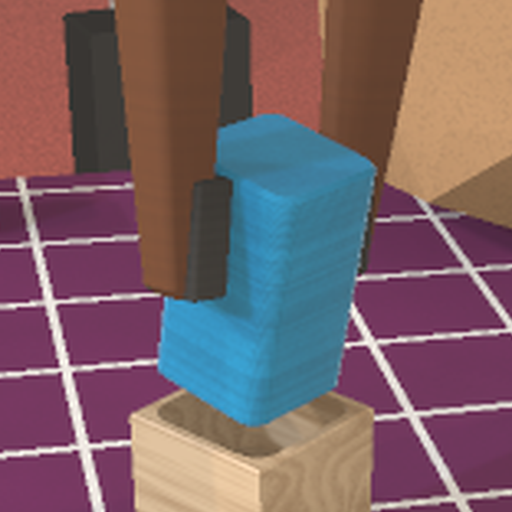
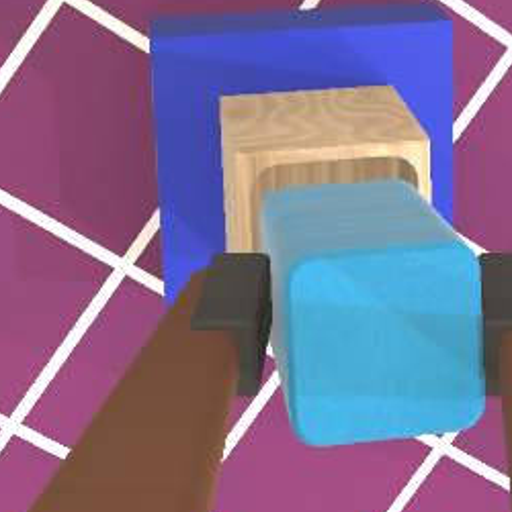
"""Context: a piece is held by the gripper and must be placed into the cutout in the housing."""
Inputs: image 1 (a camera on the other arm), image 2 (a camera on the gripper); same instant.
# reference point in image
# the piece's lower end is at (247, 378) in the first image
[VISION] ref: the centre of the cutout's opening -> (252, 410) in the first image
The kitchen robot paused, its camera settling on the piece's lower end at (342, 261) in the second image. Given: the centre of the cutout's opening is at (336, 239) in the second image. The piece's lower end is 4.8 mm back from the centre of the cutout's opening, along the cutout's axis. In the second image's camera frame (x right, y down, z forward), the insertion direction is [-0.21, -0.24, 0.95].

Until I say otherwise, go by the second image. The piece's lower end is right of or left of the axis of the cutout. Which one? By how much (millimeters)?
left, 0.3 mm
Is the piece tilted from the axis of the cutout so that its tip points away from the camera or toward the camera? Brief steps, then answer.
If it were straight, the piece would be seen about 25° from end-on
It's seen about 16° from end-on
Its tail end leans 25 - 16 = 9° toward the camera, so its tip points away from the camera
Final answer: away
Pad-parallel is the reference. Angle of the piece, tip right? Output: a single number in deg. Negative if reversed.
-10
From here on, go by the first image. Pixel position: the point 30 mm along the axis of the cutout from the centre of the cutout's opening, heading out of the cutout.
(250, 216)
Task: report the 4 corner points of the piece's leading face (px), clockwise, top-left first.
(154, 370), (243, 330), (338, 386), (252, 431)
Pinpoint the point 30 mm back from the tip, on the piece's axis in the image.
(274, 190)
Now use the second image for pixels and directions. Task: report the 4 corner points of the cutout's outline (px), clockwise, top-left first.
(248, 166), (418, 153), (420, 308), (255, 325)
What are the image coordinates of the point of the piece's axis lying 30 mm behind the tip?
(378, 330)
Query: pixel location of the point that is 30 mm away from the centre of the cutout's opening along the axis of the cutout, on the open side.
(379, 342)
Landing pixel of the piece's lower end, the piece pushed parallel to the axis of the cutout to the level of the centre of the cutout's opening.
(336, 246)
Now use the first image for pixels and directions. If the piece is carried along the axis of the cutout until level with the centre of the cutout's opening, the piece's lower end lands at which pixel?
(248, 407)
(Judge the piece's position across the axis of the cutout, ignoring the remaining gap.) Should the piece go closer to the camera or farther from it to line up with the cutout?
Closer
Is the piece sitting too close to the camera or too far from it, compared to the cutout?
Too far
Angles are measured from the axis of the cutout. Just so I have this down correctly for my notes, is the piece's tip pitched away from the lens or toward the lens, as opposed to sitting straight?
Away
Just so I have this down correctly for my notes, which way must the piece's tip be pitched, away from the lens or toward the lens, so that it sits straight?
Toward
